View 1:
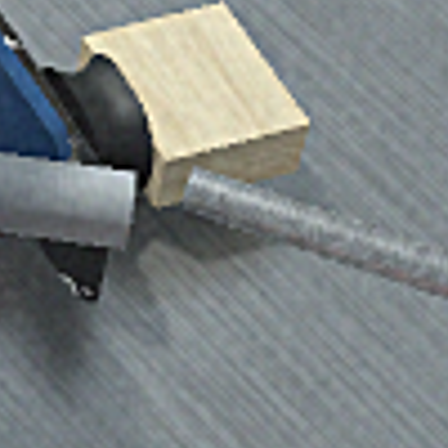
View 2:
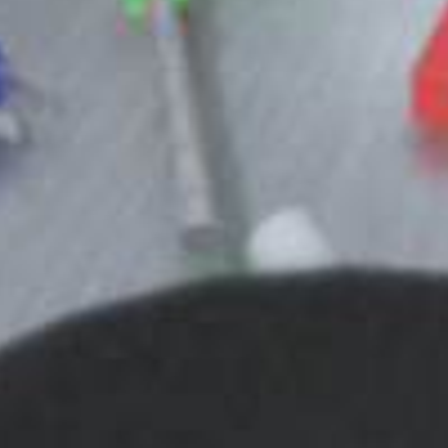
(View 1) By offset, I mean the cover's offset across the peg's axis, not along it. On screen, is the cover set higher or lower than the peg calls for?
lower
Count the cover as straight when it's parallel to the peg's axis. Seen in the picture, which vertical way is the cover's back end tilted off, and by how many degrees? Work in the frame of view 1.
Down, 11°
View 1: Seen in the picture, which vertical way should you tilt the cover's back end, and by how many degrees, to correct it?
Up, 11°
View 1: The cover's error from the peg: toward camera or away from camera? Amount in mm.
Toward camera, 11 mm.
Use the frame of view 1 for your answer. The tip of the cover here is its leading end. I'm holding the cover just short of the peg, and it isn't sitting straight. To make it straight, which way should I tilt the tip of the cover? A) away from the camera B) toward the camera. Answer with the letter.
B
